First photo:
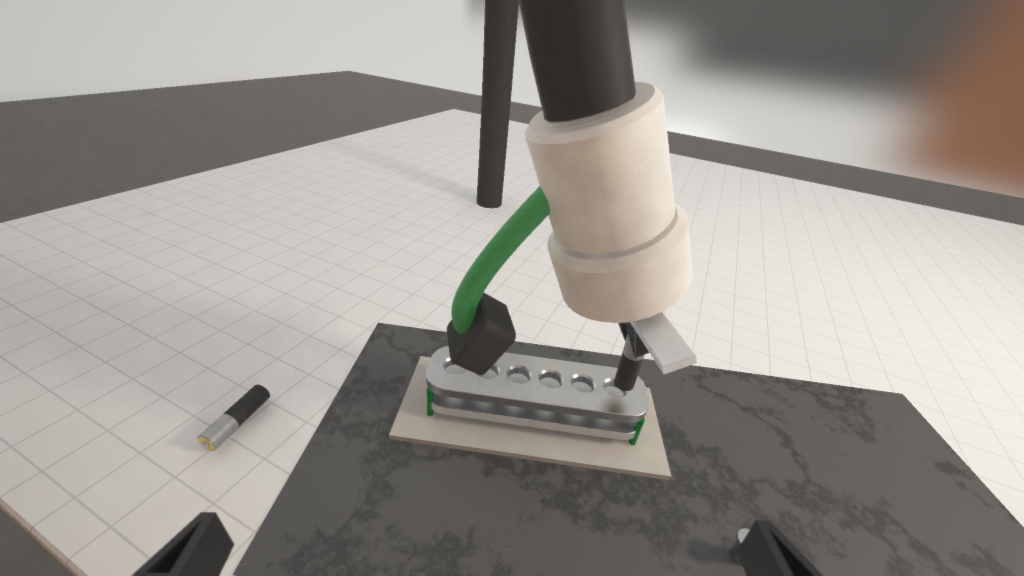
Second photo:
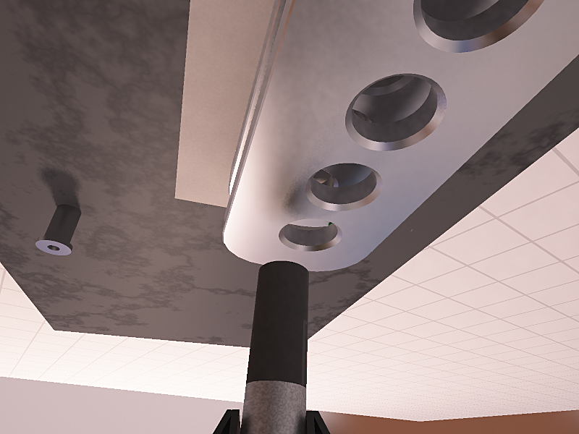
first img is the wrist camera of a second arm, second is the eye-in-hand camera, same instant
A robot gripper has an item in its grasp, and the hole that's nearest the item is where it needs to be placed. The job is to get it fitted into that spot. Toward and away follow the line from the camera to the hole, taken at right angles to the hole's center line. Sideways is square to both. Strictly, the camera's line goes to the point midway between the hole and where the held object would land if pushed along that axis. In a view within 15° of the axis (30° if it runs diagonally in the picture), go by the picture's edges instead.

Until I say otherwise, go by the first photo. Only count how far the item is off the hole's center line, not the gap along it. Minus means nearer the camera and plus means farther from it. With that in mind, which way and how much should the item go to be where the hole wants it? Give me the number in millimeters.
+6.1 mm

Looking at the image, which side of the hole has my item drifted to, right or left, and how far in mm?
Right, 4.8 mm

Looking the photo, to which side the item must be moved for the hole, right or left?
Left

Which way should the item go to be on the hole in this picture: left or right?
left

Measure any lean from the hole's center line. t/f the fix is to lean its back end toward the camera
false

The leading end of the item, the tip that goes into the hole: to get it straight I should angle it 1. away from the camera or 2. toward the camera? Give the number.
2
